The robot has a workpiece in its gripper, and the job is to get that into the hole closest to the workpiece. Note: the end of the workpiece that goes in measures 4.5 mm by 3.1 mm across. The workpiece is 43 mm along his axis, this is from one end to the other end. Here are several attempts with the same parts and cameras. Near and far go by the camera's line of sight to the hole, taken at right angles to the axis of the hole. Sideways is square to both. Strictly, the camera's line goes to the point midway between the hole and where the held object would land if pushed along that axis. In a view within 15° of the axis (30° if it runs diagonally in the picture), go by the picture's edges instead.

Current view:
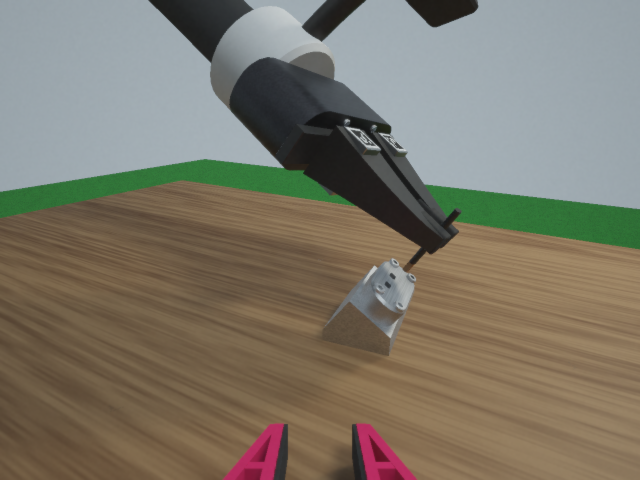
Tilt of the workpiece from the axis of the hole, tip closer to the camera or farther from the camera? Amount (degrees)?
0 degrees
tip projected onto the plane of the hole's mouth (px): (396, 279)

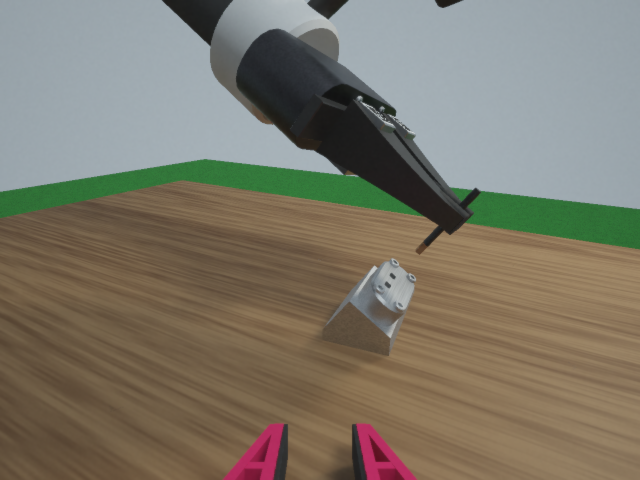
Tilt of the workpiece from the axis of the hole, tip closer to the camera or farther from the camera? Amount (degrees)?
closer, 5 degrees
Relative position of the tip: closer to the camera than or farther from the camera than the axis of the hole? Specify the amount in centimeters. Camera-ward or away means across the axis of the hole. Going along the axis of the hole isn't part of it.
closer, 0.30 cm
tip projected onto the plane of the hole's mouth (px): (391, 278)

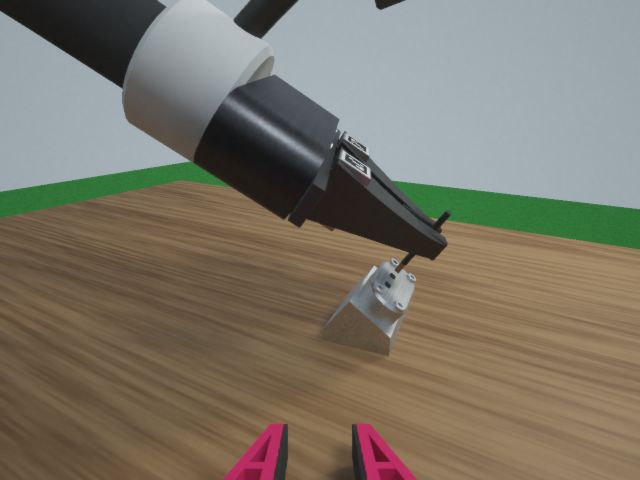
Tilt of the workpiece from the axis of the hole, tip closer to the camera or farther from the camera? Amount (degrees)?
closer, 3 degrees
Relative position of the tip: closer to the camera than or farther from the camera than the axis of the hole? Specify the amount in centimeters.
farther, 0.29 cm
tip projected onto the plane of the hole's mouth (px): (393, 274)

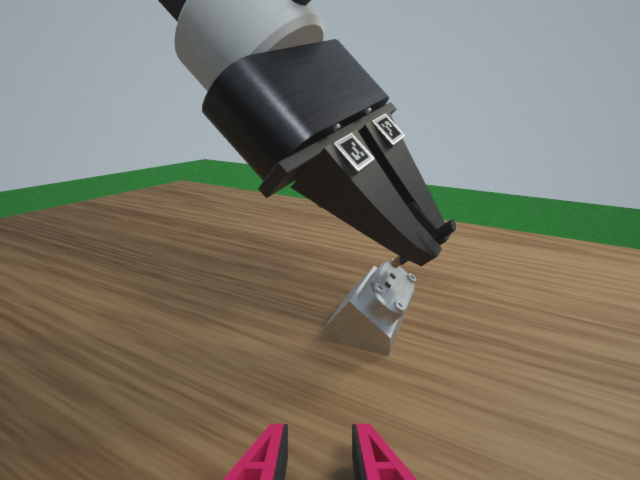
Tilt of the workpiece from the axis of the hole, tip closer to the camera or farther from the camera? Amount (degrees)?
farther, 14 degrees
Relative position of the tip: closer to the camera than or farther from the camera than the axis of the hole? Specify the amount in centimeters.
farther, 0.12 cm
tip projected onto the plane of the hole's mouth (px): (388, 270)
